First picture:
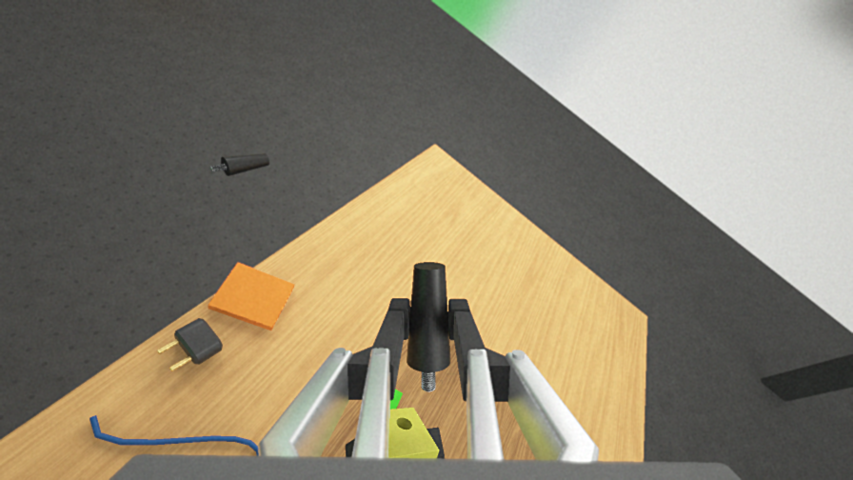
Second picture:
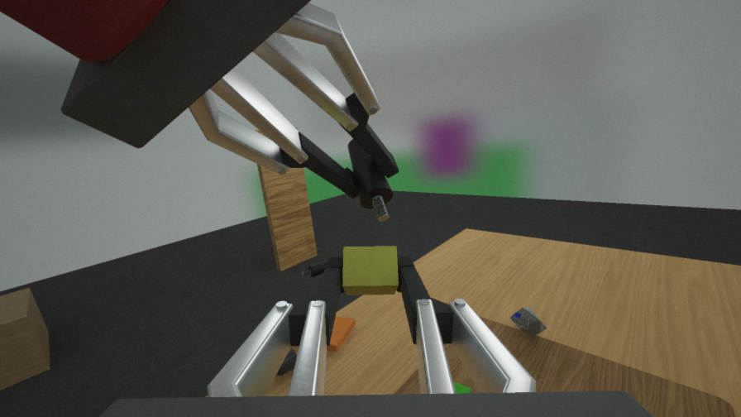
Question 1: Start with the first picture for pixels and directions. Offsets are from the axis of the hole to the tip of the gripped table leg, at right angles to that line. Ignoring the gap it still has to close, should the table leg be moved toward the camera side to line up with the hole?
Yes
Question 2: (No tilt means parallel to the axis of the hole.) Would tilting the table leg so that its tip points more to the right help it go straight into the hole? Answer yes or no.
no
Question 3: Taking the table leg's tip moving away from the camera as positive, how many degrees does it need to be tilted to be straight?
-3.5°
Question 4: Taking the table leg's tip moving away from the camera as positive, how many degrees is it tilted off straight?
3.5°
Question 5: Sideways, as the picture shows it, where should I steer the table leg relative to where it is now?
Further left
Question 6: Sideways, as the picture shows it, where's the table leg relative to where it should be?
Too far right
